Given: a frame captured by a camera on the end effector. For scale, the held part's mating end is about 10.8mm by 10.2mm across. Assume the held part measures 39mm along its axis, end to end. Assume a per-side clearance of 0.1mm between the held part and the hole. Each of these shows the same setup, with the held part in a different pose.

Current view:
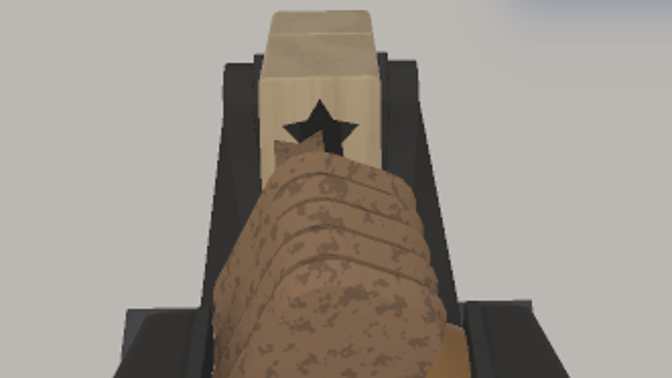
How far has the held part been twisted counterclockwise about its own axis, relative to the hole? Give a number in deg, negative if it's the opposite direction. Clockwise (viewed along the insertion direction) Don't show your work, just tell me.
-25
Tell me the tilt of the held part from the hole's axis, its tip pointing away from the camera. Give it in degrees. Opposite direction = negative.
-10
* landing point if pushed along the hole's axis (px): [305, 142]

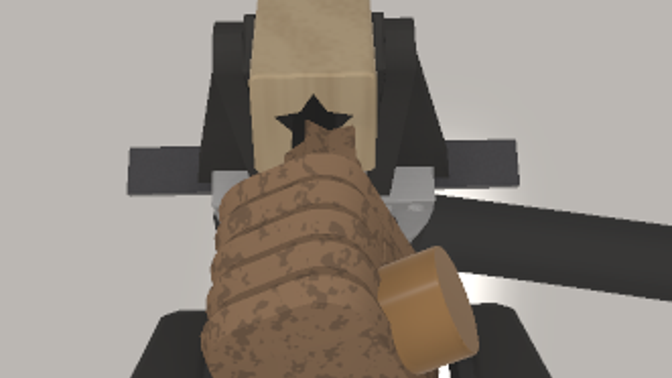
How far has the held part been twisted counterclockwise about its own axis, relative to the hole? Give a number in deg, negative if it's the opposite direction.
26
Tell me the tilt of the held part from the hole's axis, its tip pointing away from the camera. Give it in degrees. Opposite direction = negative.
3
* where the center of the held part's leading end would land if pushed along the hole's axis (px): [325, 128]

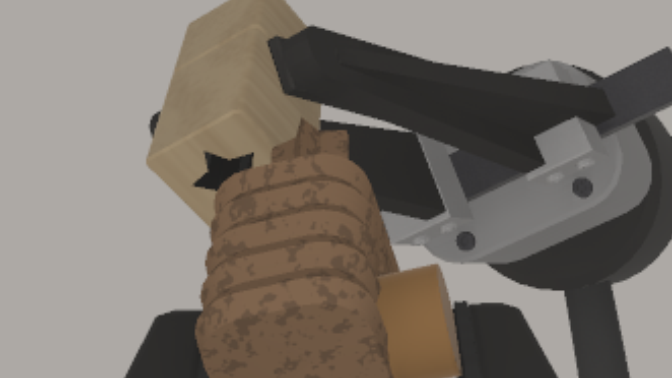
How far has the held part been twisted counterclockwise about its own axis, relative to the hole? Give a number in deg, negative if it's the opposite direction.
-19
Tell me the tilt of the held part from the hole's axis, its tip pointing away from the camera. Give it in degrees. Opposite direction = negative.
3
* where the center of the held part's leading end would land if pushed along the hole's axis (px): [313, 145]

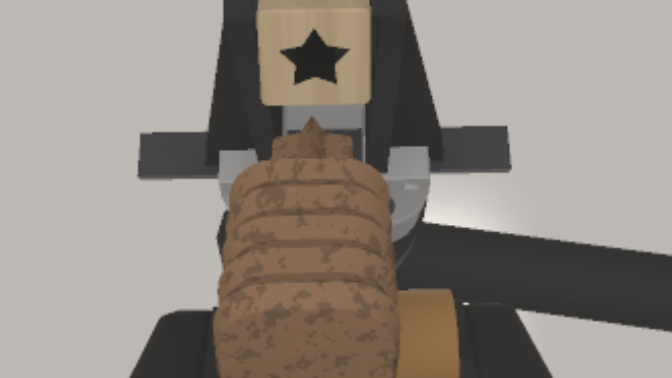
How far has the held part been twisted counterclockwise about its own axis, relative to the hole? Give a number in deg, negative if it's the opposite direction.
0
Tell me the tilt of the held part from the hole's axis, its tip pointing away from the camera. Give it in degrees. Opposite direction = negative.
0
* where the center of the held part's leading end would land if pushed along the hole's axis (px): [314, 59]

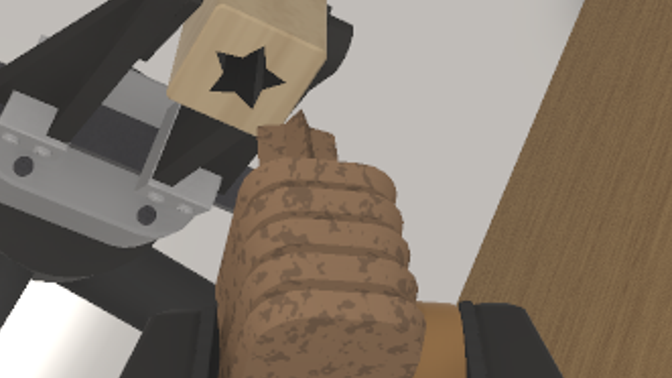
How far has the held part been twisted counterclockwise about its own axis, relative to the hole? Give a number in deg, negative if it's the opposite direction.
16
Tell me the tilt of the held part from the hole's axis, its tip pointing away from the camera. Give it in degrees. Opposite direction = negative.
-3
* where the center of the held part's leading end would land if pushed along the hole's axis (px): [294, 99]

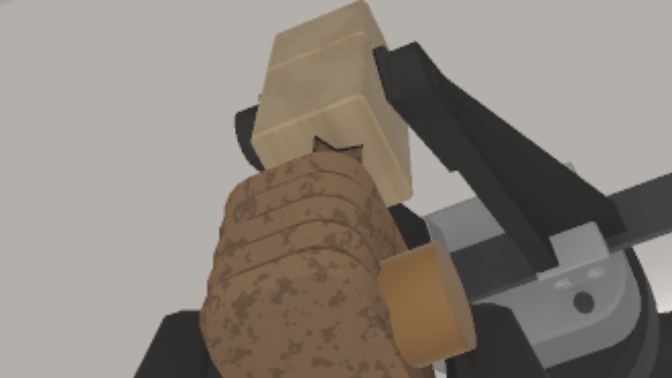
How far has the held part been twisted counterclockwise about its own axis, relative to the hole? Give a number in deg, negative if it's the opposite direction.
0
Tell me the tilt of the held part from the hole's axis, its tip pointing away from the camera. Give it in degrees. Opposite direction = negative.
0
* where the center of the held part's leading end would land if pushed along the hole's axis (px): [332, 169]

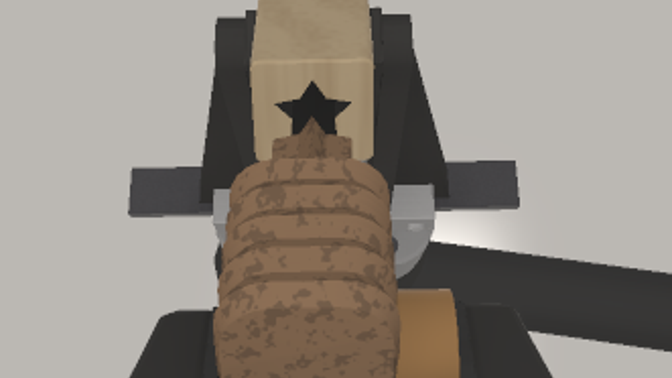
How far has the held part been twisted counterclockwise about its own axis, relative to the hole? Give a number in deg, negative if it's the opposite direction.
0
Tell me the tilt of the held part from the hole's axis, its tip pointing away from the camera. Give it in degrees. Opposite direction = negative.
0
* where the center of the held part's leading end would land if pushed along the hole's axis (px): [313, 113]

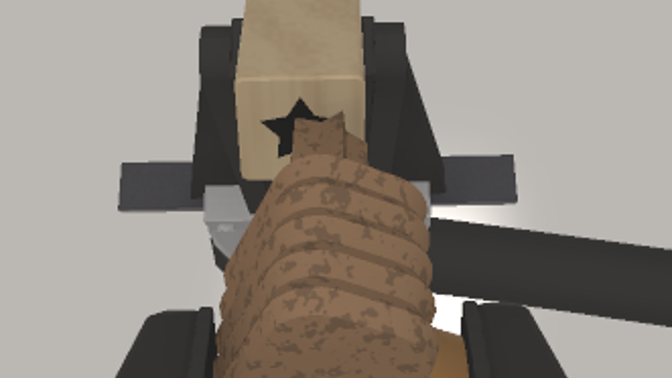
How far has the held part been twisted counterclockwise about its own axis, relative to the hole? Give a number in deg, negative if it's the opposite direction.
-25
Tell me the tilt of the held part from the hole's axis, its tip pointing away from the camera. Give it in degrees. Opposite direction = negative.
-2
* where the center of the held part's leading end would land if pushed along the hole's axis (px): [326, 131]
